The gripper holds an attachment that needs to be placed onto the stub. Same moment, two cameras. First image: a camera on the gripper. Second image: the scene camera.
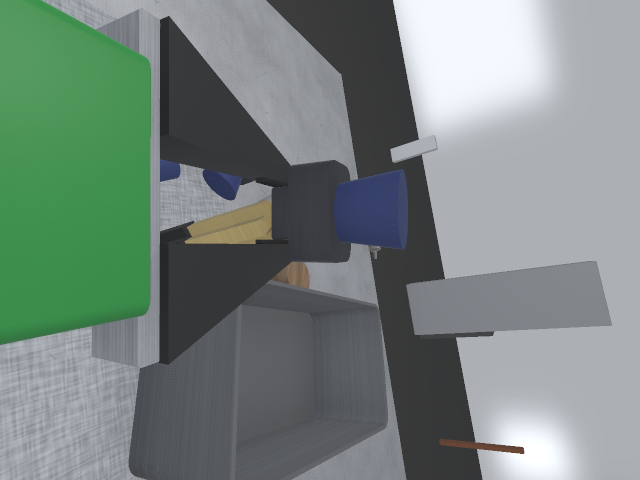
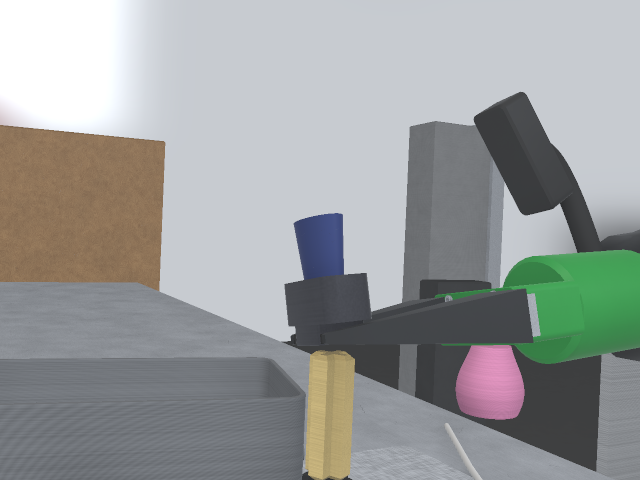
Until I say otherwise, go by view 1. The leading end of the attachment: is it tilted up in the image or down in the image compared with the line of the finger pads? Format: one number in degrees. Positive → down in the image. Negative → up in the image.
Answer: 0

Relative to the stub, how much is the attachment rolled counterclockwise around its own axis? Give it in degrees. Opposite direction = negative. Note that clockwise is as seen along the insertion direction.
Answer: -27

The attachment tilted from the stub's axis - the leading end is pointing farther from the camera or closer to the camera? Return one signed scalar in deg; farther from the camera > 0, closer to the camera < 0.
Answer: -2

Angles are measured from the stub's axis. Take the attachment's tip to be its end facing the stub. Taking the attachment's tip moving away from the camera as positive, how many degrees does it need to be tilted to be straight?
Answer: 2°

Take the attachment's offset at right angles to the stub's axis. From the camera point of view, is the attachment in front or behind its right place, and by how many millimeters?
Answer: Behind, 1.8 mm

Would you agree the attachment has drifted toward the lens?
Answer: No

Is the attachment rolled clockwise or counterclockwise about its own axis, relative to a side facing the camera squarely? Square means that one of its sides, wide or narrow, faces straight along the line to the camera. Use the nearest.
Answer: clockwise

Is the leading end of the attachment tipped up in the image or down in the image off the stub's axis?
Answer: up

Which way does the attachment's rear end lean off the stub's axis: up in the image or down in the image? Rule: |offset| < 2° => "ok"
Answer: down
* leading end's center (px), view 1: [285, 215]
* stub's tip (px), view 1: [275, 219]
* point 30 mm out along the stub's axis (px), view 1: [329, 204]
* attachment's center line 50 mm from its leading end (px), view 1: [388, 210]
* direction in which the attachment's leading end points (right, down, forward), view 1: [-0.90, 0.01, 0.44]
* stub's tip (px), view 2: [332, 352]
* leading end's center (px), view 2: [330, 342]
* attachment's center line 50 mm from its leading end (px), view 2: [319, 232]
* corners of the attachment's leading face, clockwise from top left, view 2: [295, 346], [339, 340], [366, 339], [320, 345]
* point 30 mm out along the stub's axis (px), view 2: [335, 286]
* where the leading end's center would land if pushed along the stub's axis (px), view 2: [330, 353]
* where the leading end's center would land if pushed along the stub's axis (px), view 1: [277, 217]

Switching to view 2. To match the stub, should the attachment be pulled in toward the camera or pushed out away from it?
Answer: Pushed out

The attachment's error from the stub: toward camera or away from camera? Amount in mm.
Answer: Toward camera, 1.5 mm.

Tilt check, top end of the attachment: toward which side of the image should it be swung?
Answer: Right
